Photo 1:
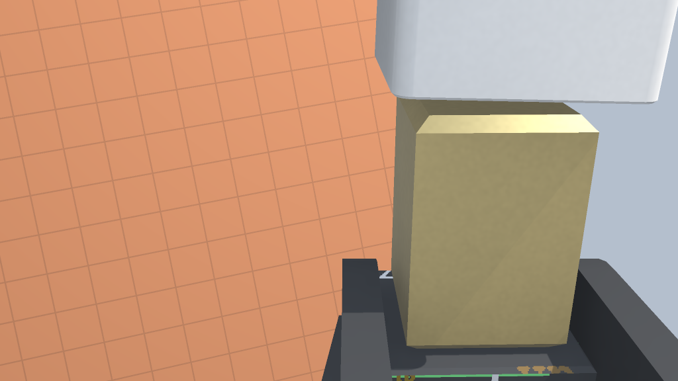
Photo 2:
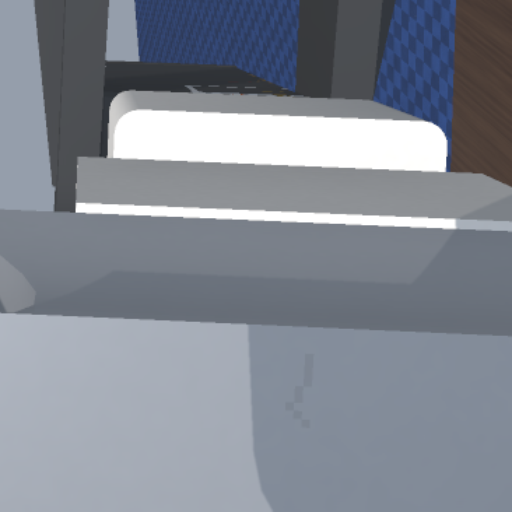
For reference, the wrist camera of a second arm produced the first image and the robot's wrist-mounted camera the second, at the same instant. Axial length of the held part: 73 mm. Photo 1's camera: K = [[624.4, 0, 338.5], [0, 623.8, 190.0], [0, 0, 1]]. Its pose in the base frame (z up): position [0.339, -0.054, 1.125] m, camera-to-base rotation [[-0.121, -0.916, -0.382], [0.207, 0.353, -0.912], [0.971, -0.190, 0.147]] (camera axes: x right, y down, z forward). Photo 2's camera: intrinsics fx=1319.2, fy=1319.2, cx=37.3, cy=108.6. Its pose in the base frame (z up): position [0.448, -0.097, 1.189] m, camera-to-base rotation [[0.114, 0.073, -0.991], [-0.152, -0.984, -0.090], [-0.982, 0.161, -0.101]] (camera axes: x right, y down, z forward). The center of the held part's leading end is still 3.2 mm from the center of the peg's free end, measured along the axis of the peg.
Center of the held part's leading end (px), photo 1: (495, 76)
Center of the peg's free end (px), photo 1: (487, 97)
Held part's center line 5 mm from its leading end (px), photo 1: (500, 33)
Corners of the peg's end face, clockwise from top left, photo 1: (410, 84), (533, 83), (581, 114), (429, 115)
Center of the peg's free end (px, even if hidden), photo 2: (236, 250)
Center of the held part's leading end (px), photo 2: (241, 231)
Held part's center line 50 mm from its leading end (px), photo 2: (337, 377)
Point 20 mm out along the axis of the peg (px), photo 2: (269, 295)
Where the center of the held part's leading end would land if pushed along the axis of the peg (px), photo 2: (236, 225)
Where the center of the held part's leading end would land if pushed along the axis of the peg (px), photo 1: (492, 102)
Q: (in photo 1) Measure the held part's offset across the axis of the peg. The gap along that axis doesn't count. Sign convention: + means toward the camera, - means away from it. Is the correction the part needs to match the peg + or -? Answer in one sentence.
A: The correction is -.
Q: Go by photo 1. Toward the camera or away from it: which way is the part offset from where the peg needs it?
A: Toward
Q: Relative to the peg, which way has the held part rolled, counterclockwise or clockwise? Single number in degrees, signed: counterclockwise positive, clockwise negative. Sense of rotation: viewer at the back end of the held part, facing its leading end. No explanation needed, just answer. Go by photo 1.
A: 0
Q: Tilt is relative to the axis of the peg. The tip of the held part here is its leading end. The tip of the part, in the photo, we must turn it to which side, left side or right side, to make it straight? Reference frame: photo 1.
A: right
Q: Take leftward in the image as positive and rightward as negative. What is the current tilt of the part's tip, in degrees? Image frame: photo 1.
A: 2°
